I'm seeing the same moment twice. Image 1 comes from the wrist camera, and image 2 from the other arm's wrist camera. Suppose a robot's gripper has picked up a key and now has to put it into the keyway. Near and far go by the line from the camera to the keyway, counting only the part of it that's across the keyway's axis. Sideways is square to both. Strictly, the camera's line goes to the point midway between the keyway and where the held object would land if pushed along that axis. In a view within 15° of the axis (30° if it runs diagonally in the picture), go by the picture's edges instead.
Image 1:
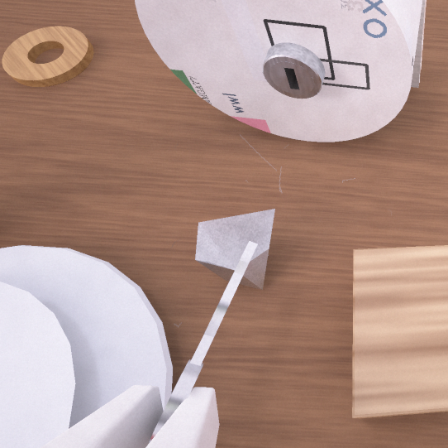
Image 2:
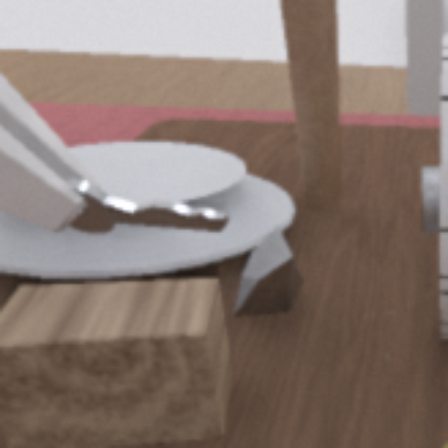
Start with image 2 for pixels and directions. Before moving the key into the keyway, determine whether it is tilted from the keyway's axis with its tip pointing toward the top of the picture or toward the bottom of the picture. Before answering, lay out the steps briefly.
Tip at [226, 219]
30 mm back along its center line: [125, 210]
If it were straight, that would be at [119, 216]
The difference has a component of 5.4 px toward the top of the picture
At about 3.47 px/mm, that's 5.4 / 3.47 = 1.6 mm
Its rear end leans asin(1.6 / 30) = 3° that way, so its tip points toward the bottom of the picture
So: down
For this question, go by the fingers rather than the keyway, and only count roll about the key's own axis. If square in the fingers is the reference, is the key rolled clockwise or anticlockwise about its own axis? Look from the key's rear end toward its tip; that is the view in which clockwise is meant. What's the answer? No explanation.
clockwise
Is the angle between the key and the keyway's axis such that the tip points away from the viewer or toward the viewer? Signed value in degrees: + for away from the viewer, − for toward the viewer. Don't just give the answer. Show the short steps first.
Tip at [226, 219]
30 mm back along its center line: [125, 210]
If it were straight, that would be at [119, 216]
The difference has a component of 6.0 px away from the viewer
At about 1.44 px/mm, that's 6.0 / 1.44 = 4.2 mm
Its rear end leans asin(4.2 / 30) = 8° that way, so its tip points toward the viewer
So: -8
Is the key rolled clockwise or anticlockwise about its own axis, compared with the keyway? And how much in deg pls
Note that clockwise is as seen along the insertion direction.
clockwise, 24°
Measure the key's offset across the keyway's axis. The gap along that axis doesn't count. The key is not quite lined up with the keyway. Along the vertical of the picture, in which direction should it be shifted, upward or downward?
Upward
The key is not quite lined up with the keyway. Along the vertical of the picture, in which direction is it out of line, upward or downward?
Downward
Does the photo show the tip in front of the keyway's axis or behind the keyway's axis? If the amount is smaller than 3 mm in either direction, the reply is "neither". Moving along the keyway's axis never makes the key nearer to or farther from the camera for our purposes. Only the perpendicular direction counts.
neither
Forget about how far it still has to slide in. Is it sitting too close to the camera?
No
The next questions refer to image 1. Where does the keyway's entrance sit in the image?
[292, 78]
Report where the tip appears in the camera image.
[253, 243]
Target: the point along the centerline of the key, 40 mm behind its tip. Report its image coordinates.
[184, 388]
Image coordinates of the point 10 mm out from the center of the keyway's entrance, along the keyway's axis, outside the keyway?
[284, 101]
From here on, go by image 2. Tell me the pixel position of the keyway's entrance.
[422, 199]
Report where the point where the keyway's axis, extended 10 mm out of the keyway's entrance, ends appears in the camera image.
[389, 198]
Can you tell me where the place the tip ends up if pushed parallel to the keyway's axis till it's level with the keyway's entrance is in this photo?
[423, 225]
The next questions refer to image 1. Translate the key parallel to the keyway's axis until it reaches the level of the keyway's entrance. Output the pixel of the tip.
[298, 95]
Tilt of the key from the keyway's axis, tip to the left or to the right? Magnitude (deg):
right, 8°
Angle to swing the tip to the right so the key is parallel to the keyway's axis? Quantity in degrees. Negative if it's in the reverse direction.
-8
